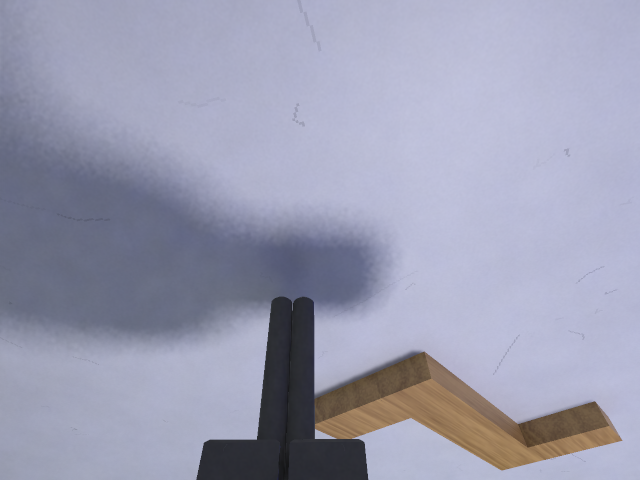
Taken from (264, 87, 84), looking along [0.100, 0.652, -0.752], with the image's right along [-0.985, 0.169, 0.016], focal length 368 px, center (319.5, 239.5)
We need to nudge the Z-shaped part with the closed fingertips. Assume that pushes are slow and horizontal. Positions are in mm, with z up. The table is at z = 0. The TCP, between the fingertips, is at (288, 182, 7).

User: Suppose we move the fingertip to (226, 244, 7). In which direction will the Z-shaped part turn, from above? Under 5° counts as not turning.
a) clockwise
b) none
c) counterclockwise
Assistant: a
